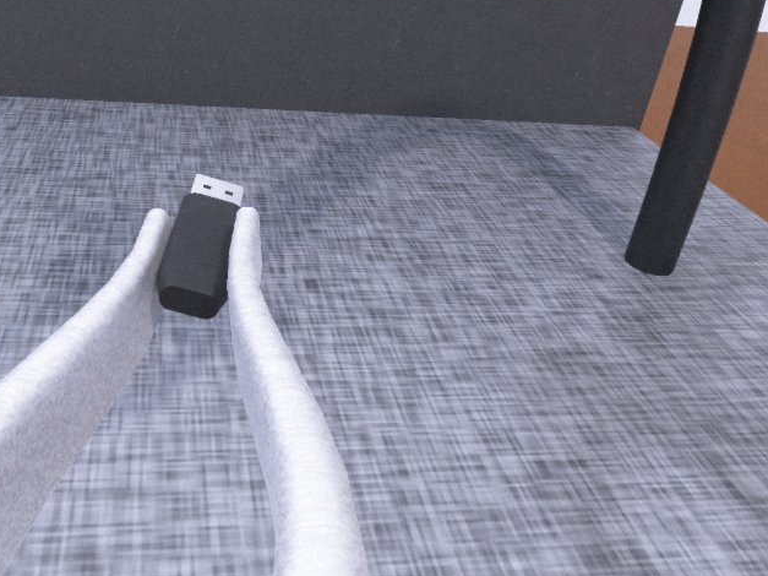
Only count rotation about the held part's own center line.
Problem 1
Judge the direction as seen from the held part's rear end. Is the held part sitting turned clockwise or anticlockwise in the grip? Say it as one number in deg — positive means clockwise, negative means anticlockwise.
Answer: +19
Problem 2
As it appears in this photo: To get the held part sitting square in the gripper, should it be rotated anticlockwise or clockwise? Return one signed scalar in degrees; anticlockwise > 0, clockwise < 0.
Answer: +19
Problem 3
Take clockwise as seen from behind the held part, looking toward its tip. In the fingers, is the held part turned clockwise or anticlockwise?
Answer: clockwise
